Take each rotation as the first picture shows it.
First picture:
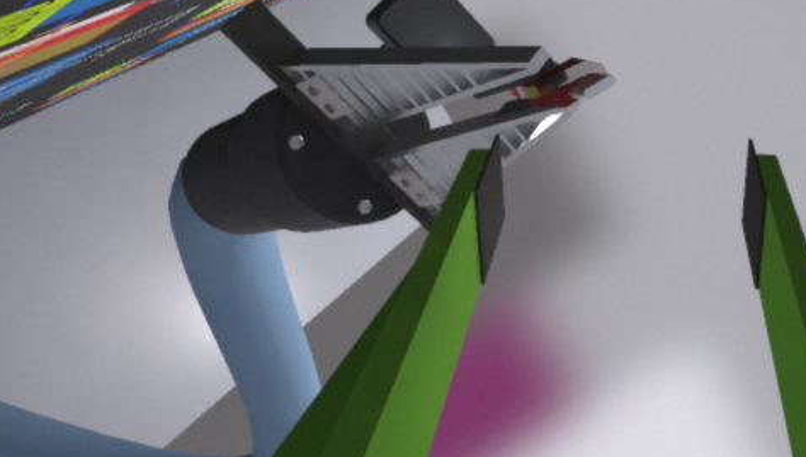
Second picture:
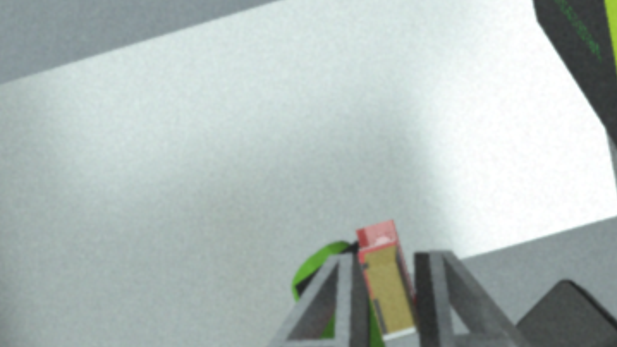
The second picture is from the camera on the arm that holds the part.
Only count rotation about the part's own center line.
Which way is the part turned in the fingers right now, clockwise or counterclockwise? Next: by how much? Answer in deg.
Clockwise, 14°
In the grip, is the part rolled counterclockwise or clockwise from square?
Clockwise
